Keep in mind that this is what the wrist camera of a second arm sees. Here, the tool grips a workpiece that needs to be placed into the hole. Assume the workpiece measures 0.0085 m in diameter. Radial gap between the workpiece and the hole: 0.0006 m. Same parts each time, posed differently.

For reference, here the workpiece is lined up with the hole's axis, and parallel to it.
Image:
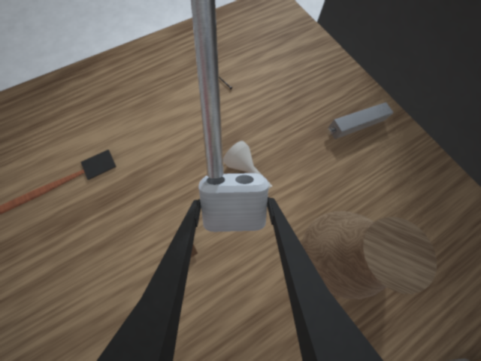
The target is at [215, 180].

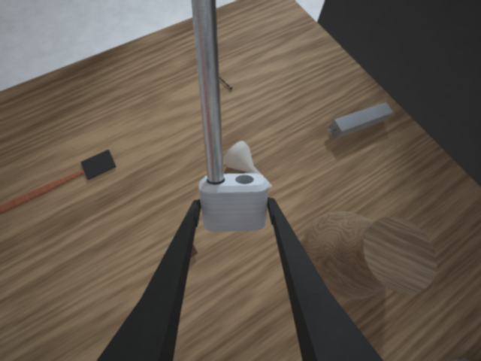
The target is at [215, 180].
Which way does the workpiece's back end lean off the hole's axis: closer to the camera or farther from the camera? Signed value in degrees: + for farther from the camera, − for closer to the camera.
0

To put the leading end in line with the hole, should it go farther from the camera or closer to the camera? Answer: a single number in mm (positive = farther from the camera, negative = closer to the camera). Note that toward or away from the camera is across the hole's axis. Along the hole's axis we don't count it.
0

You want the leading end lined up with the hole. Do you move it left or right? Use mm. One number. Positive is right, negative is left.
0

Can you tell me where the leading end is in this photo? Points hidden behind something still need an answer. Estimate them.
[215, 177]

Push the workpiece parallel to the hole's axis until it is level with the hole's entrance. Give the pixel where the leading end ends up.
[215, 180]

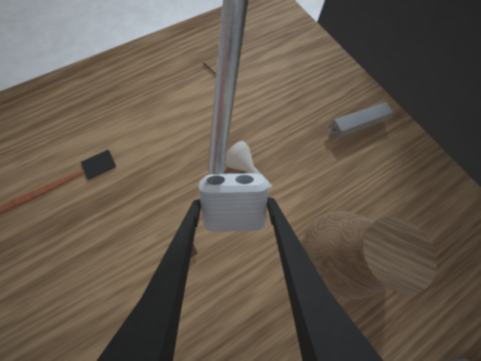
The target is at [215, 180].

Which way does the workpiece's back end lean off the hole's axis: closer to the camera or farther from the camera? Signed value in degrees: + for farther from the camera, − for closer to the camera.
-4

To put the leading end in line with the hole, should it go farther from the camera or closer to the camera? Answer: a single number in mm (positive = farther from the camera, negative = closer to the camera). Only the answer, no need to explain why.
0

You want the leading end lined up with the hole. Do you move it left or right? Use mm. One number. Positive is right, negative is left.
0

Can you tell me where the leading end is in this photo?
[215, 170]

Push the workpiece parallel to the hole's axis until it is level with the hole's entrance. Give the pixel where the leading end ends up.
[216, 179]

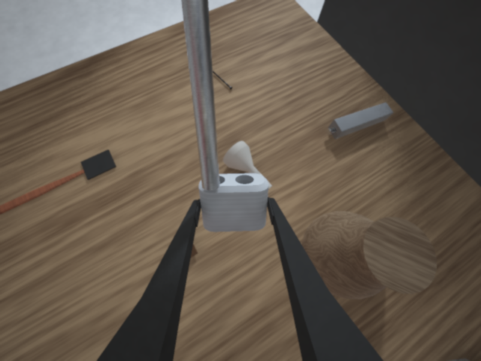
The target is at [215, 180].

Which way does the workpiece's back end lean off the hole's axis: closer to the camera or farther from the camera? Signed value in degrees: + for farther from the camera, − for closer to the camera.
0

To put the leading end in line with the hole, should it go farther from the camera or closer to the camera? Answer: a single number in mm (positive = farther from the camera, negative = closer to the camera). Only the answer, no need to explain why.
8

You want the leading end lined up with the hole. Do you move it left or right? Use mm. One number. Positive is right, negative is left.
3

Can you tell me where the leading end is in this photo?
[211, 185]

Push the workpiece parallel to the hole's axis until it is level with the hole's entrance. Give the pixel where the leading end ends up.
[211, 188]

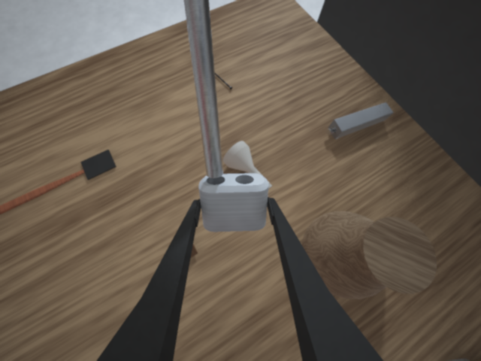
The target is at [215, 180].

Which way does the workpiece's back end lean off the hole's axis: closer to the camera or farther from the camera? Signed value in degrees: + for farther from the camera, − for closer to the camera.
-1

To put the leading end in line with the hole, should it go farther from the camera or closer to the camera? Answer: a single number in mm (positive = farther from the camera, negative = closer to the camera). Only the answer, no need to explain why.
0

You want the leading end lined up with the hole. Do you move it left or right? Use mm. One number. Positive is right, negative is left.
0

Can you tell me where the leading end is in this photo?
[214, 173]

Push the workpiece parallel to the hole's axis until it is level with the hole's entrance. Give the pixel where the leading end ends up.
[215, 180]

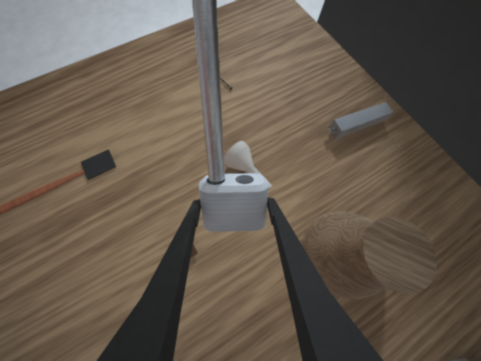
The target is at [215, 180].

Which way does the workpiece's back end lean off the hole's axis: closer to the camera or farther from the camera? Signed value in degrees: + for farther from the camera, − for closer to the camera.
0

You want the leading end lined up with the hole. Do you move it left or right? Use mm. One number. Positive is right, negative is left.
-1

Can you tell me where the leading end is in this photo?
[216, 177]

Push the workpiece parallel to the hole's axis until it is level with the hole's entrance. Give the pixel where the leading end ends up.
[216, 179]

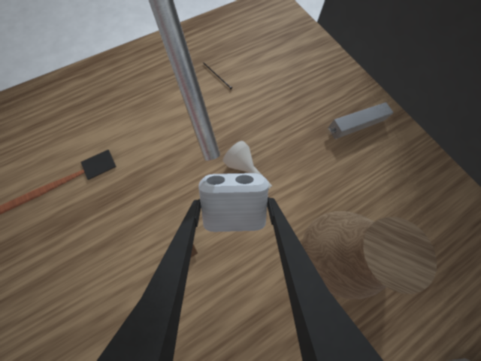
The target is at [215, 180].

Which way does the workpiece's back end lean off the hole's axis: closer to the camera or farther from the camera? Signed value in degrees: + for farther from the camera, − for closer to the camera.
4

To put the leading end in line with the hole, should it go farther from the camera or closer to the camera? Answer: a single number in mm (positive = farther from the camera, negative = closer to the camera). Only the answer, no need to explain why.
-1

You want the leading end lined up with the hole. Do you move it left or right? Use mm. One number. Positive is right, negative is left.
1

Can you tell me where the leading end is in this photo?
[212, 156]

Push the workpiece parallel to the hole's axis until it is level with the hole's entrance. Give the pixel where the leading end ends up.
[213, 179]

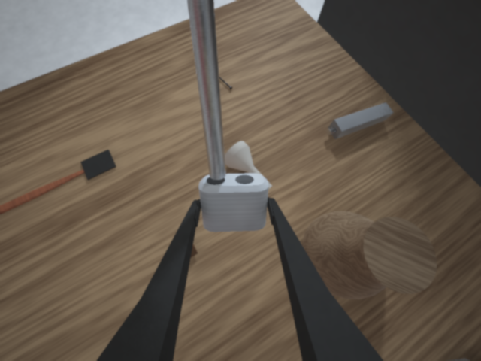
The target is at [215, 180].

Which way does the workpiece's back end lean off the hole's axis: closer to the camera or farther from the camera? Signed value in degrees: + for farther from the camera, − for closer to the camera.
-7

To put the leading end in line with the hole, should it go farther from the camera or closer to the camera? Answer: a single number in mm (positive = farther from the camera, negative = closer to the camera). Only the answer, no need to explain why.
-1

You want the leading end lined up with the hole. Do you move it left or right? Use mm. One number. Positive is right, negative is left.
-1

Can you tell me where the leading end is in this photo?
[217, 174]

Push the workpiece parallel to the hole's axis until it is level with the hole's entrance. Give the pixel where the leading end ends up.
[218, 179]
